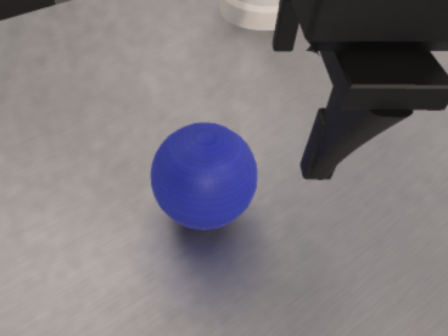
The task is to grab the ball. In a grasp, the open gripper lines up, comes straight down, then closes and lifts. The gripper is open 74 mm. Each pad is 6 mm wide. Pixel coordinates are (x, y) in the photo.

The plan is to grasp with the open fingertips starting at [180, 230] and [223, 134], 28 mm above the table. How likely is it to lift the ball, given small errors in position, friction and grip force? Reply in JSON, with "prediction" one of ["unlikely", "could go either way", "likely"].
{"prediction": "likely"}
